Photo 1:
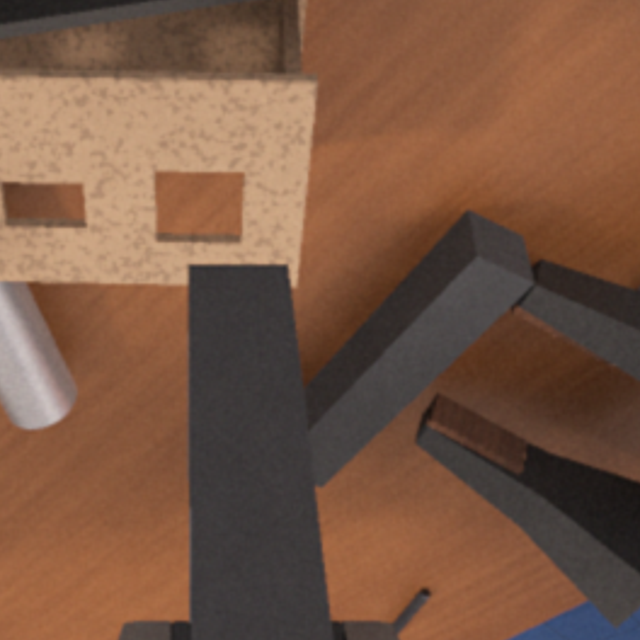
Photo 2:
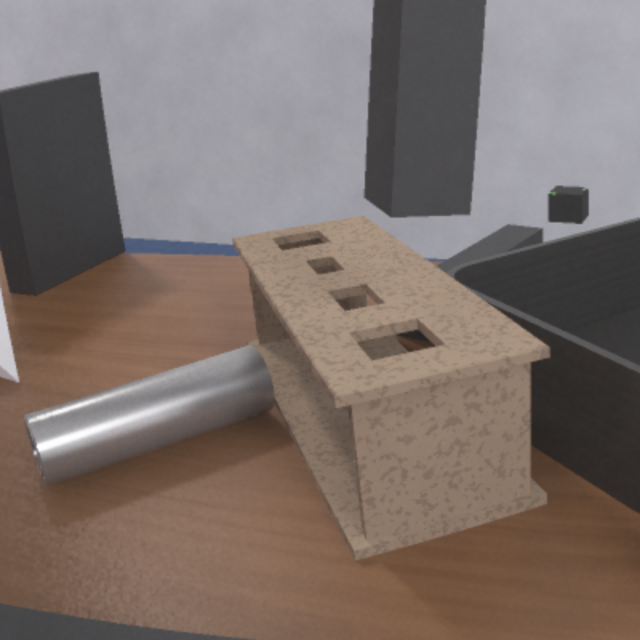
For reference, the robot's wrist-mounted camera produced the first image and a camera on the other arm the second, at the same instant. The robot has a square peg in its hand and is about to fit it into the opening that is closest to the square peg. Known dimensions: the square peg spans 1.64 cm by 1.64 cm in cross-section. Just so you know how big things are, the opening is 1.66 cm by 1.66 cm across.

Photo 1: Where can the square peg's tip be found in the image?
[236, 304]

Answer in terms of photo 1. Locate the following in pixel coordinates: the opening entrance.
[198, 208]

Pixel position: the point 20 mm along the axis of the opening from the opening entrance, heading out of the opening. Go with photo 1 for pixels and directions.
[196, 280]

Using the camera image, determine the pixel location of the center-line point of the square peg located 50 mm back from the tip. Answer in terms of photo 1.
[249, 522]

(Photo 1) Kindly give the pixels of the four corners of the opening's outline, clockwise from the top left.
[154, 171], [244, 172], [241, 243], [155, 242]

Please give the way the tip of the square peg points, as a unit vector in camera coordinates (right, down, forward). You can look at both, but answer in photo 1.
[0.00, -0.69, 0.72]

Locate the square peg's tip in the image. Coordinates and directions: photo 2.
[415, 206]

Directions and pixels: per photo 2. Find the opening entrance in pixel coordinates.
[395, 338]

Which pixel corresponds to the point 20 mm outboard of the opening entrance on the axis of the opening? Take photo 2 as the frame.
[388, 251]

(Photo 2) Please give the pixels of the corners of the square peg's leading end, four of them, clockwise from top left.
[364, 197], [437, 195], [470, 214], [390, 217]

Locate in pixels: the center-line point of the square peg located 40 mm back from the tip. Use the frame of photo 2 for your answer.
[428, 3]

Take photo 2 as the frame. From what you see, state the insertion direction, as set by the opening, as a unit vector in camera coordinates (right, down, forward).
[0.07, 0.94, 0.34]

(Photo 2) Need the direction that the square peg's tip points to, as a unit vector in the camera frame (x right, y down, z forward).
[-0.05, 0.94, 0.33]

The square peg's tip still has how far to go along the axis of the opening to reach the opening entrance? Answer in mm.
30.6 mm

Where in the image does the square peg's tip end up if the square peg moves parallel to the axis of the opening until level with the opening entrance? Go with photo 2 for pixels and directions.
[425, 346]

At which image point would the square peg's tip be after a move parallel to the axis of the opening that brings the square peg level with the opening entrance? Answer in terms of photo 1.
[236, 191]

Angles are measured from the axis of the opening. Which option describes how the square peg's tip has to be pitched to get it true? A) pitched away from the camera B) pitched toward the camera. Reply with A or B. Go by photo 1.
B

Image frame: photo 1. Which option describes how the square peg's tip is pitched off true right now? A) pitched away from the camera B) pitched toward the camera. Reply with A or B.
A

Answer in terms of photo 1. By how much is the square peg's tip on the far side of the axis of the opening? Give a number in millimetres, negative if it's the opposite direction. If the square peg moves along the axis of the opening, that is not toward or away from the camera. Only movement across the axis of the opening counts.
-4.1

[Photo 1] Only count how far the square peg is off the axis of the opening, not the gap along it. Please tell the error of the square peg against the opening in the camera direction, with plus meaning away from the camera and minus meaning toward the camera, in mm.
-4.1 mm

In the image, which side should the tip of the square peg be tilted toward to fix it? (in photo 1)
Right

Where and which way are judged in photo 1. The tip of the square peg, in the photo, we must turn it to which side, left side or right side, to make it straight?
right
